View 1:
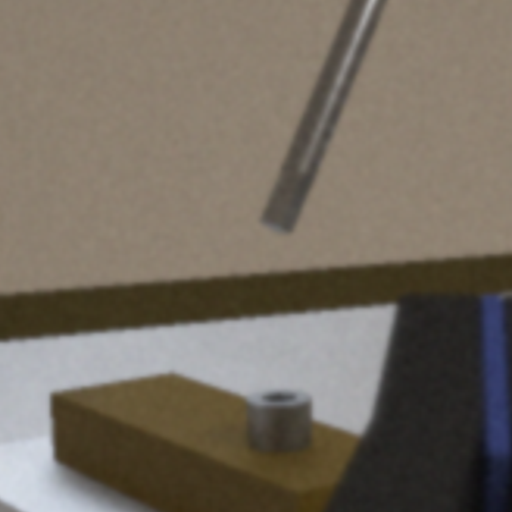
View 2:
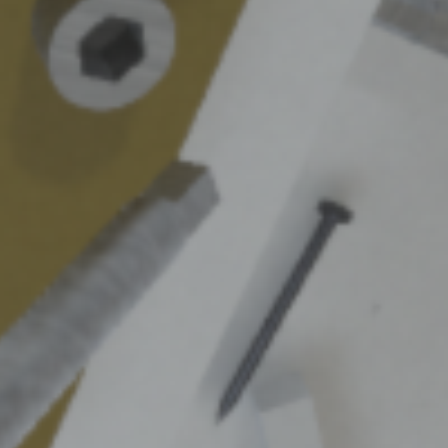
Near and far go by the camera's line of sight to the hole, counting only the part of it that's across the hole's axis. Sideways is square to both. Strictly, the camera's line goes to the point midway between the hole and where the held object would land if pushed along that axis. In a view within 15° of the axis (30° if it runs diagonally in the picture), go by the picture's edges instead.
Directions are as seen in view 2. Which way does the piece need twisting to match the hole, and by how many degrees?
Clockwise, 12°
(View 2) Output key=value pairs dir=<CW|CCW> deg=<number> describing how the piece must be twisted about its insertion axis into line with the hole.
dir=CW deg=12
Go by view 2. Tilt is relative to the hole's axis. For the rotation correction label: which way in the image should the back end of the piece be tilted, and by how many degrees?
Right, 23°
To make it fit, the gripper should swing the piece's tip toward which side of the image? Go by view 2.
Left
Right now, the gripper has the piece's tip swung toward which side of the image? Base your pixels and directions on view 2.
Right
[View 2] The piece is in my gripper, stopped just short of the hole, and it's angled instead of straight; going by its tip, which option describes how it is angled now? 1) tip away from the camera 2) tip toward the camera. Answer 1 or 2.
1
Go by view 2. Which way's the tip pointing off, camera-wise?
Away from the camera.
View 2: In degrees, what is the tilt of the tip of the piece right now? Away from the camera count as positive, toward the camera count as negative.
+21°
